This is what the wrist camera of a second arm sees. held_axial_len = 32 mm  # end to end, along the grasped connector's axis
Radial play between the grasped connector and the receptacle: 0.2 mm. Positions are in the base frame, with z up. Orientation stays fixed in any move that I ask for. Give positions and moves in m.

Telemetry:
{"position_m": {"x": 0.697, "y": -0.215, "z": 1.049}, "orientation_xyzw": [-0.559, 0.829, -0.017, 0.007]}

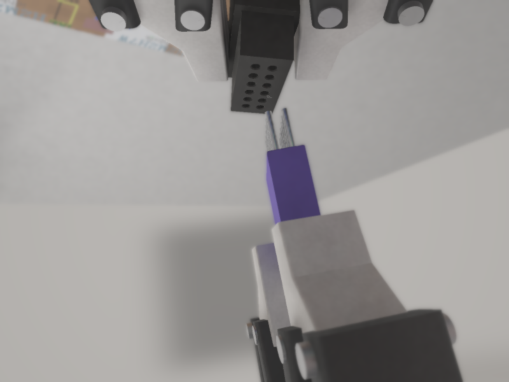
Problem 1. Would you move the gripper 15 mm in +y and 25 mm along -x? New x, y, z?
{"x": 0.672, "y": -0.200, "z": 1.049}
